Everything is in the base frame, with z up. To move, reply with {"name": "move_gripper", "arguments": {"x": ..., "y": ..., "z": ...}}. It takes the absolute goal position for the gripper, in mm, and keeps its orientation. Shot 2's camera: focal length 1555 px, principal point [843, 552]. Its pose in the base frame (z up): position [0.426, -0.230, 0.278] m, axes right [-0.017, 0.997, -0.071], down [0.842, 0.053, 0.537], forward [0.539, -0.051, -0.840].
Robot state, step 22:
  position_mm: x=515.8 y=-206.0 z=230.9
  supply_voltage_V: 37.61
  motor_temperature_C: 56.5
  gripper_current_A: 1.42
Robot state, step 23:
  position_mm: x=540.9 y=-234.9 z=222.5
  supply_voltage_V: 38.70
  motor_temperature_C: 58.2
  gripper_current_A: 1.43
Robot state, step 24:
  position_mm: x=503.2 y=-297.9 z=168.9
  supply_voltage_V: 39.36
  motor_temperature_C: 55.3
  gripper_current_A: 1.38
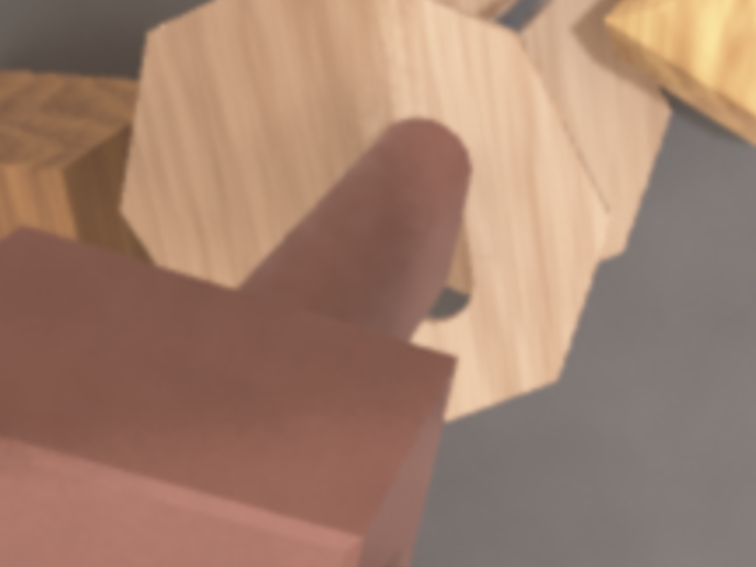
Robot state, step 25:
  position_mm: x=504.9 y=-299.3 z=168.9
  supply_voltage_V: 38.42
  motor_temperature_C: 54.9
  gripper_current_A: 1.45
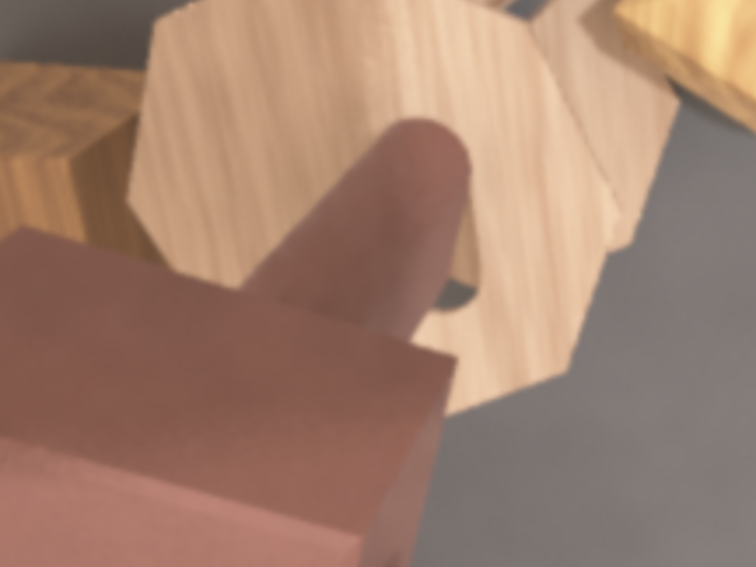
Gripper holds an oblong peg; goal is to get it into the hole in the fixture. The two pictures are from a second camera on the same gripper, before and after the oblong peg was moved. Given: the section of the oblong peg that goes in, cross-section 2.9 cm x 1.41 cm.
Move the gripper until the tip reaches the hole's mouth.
{"name": "move_gripper", "arguments": {"x": 508.2, "y": -299.2, "z": 165.0}}

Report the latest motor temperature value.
54.9 C

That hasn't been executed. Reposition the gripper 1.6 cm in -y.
{"name": "move_gripper", "arguments": {"x": 504.9, "y": -315.3, "z": 168.9}}
